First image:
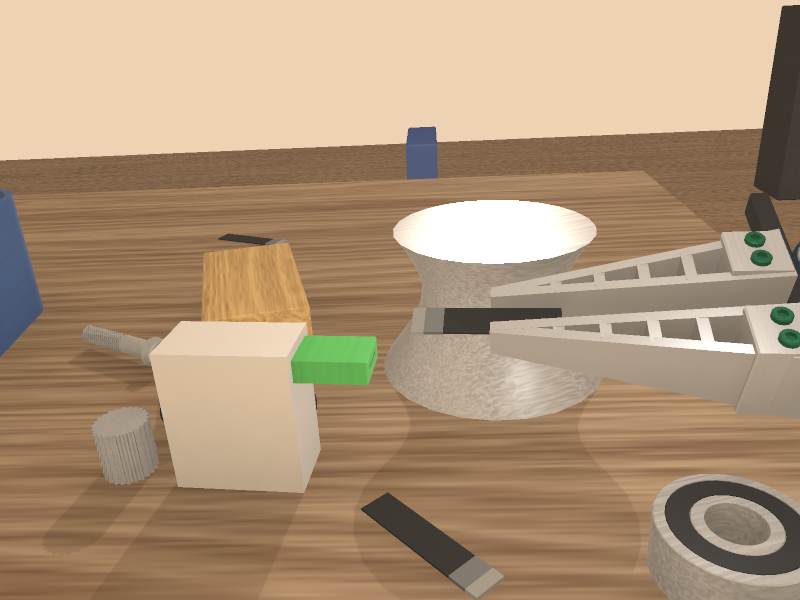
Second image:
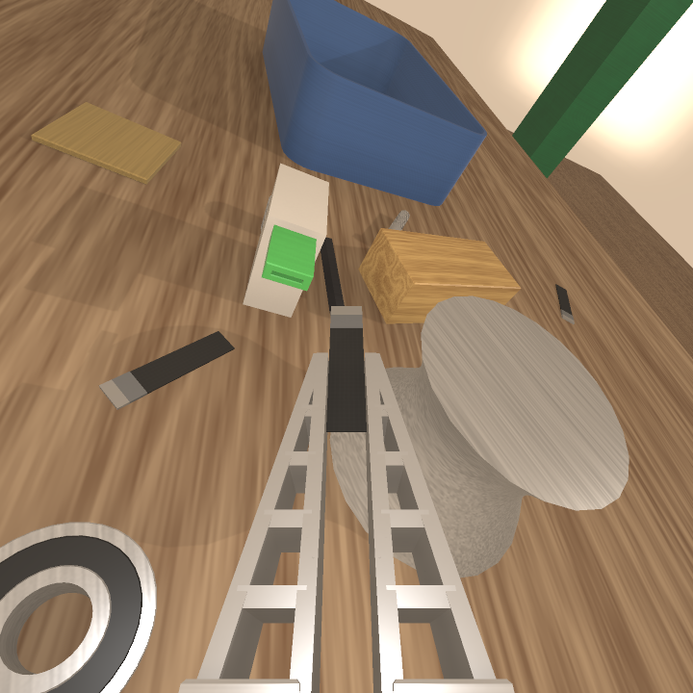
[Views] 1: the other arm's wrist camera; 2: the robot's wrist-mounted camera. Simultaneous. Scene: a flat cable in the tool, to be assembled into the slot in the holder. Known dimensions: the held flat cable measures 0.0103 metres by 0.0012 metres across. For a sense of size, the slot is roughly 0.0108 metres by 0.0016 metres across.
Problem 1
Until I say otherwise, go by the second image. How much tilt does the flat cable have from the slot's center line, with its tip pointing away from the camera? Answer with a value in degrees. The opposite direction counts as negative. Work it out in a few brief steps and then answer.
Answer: Tip at [346, 307]
30 mm back along its center line: [346, 379]
If it were straight, that would be at [347, 381]
The difference has a component of 1.3 px towards the camera
At about 2.06 px/mm, that's 1.3 / 2.06 = 0.6 mm
Its back end leans asin(0.6 / 30) = 1° that way, so its tip points away from the camera
So: 1
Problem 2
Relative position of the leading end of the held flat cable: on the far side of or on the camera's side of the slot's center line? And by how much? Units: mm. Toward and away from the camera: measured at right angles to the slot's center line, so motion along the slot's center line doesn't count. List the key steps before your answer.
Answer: The second image: tip at [346, 307], slot at [287, 277]
The first image: tip at [412, 320], slot at [372, 360]
Let g be the gap along the axis, d the offset away from the second image's camera, and s the offset to the right in the second image
s ≈ 20.5 mm
In the second image it looks 6.4 mm out along the axis: 0.65 g + 0.76 d - 0.09 s = 6.4
In the first image it looks 12.2 mm out along the axis: 0.98 g + 0.12 d + 0.12 s = 12.2
Solving: g = 9.6 mm, d = 2.6 mm
So: far side, 2.6 mm
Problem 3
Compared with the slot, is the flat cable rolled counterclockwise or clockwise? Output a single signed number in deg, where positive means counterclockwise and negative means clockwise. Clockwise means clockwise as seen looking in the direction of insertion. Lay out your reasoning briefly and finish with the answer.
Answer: Across its tip, its midline runs from [331, 307] to [361, 307]
Matched to the slot, that would run from [332, 303] to [360, 311]
So it's rolled about 23° counterclockwise
So: 23
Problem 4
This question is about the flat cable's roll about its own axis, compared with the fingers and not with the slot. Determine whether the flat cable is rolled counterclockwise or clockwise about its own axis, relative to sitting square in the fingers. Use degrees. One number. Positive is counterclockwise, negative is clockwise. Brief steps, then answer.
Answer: Across its tip, its midline runs from [331, 307] to [361, 307]
Square in the fingers, that would run from [331, 307] to [361, 307]
So it's rolled about 0°
So: 0
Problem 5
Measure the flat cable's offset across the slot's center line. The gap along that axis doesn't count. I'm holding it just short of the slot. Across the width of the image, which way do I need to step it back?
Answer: To the left.
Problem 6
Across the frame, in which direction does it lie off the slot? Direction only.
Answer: right
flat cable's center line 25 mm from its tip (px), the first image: [492, 321]
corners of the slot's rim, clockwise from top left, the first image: [375, 349], [375, 353], [369, 371], [369, 366]
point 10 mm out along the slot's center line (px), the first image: [406, 360]
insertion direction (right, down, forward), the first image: [-0.99, -0.01, 0.14]
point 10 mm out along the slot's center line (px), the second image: [284, 297]
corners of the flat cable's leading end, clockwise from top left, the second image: [331, 306], [361, 306], [361, 308], [331, 308]
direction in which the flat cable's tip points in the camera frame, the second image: [0.00, -0.75, 0.66]
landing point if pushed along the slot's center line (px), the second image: [346, 288]
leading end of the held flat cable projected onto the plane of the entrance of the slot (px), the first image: [382, 320]
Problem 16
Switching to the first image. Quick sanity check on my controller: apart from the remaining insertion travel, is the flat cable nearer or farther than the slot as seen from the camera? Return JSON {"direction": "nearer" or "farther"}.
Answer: {"direction": "farther"}
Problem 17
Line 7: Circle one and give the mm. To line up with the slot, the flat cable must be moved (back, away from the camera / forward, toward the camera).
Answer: Forward, toward the camera, 16.8 mm
